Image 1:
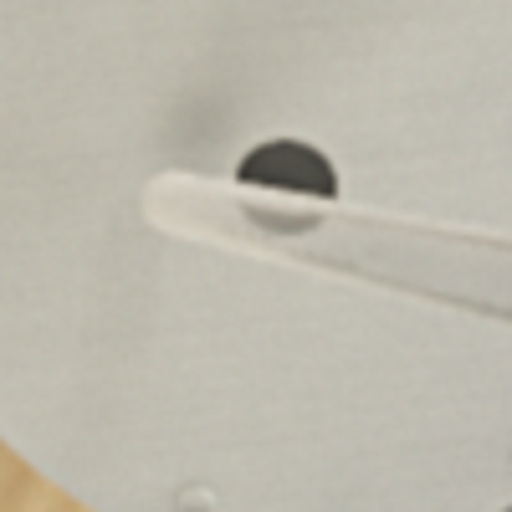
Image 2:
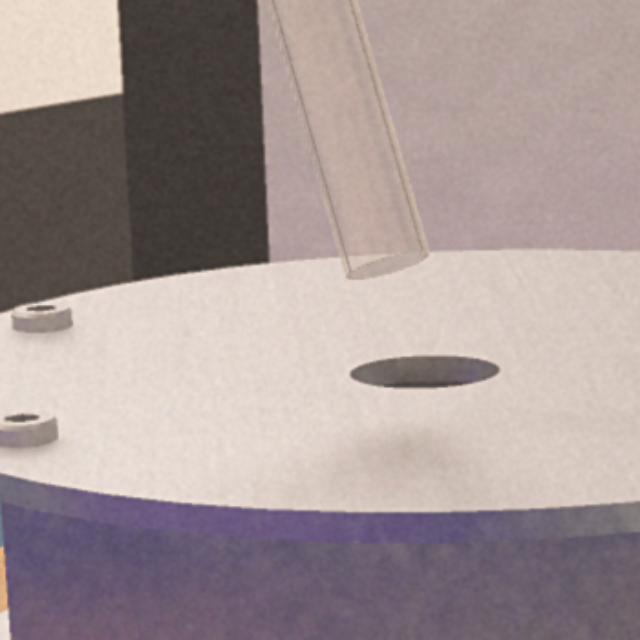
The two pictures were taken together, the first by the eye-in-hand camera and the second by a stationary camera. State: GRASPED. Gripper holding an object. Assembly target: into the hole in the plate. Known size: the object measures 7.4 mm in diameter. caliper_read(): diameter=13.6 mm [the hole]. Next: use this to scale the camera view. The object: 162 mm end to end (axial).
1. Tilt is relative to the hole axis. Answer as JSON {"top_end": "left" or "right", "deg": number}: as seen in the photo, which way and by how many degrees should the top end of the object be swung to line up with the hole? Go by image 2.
{"top_end": "right", "deg": 13.9}
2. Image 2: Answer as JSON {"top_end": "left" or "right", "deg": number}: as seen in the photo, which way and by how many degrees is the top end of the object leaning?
{"top_end": "left", "deg": 13.9}
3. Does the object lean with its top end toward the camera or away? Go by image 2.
away
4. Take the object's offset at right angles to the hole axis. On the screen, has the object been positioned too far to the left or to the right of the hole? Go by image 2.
It has been positioned too far to the left.
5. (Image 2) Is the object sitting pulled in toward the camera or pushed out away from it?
Pulled in toward the camera, 12.8 mm.
